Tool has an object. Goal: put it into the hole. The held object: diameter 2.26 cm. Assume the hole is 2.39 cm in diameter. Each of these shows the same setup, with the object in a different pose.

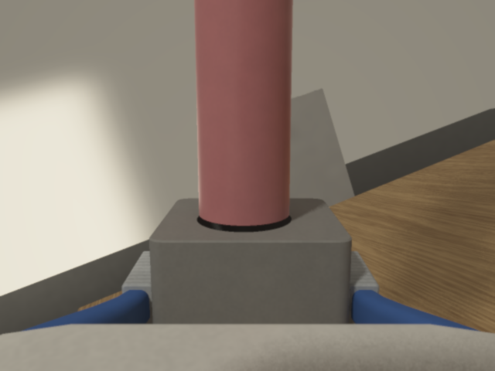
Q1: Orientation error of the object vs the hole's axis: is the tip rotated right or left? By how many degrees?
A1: 0°

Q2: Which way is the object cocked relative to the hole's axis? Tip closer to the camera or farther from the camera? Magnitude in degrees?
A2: 0°

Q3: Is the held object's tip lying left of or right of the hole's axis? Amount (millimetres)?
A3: 0.0 mm

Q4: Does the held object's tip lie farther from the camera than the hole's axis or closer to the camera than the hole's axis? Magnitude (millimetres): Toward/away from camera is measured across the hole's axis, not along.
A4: 0.0 mm

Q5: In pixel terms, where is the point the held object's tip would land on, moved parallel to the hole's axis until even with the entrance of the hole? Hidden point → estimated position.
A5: (244, 218)

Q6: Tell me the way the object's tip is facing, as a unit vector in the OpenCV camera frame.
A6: [0.00, 0.98, 0.18]

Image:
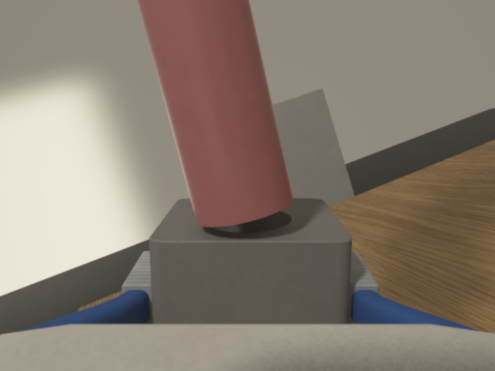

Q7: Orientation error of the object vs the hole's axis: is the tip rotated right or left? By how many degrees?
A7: right, 13°

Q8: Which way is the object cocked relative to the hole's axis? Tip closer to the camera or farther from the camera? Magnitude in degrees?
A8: 0°

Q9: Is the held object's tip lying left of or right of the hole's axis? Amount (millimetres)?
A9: right, 0.1 mm

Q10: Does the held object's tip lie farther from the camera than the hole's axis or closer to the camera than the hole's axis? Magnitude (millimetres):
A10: closer, 9.2 mm

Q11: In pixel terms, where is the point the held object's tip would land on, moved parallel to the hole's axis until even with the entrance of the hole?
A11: (244, 228)

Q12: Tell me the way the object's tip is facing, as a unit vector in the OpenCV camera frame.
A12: [0.23, 0.96, 0.17]
